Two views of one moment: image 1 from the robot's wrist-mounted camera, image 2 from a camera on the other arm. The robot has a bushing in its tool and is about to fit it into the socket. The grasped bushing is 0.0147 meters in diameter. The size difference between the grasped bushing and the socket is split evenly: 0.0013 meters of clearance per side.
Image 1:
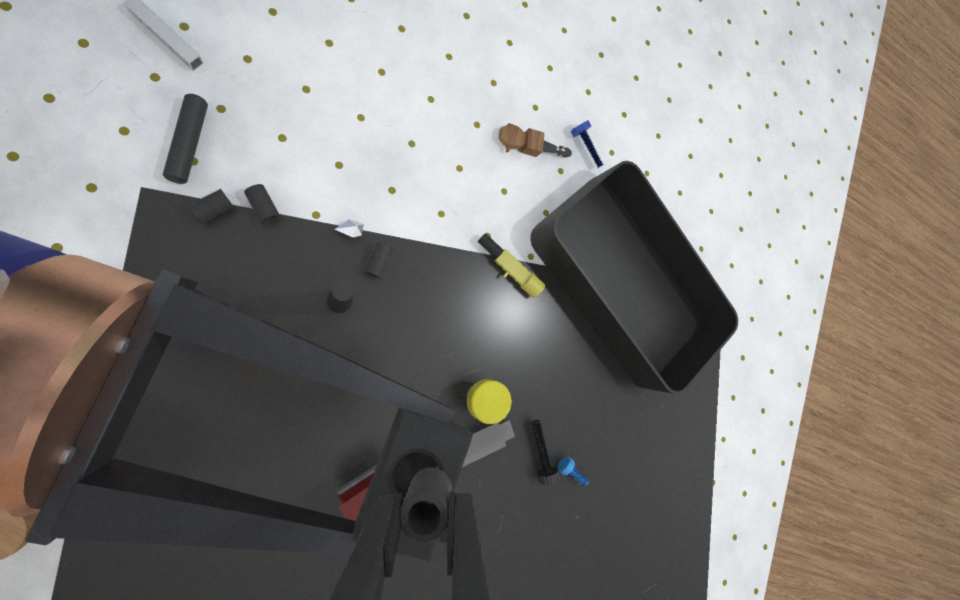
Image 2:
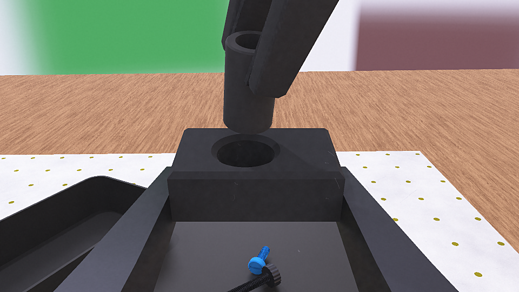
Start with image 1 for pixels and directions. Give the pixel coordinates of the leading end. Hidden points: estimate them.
(430, 489)
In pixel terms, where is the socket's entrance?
(416, 477)
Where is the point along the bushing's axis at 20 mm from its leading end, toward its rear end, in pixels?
(425, 511)
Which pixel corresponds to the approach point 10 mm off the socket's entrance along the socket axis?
(418, 485)
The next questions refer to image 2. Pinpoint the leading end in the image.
(247, 119)
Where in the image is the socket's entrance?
(245, 149)
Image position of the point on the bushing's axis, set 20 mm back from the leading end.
(252, 57)
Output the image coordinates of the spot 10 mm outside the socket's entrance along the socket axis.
(245, 118)
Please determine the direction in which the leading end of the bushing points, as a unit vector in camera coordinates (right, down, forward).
[-0.08, 0.78, 0.62]
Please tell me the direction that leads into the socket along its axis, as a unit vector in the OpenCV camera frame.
[0.00, 0.88, 0.48]
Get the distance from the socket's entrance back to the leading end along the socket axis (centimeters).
0.72 cm
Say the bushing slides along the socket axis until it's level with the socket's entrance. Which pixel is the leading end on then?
(247, 141)
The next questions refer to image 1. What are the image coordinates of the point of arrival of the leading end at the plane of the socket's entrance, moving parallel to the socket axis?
(428, 482)
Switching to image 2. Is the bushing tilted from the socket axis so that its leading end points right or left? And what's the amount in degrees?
Left, 4°
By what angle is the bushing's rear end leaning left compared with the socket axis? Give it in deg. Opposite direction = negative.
-4
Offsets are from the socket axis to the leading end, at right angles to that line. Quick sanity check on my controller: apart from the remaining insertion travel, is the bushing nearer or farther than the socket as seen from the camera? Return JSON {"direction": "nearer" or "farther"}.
{"direction": "farther"}
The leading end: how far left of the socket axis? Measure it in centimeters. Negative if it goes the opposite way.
-0.07
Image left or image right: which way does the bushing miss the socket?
Image right
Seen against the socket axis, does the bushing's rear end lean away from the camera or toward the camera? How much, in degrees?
Toward, 10°
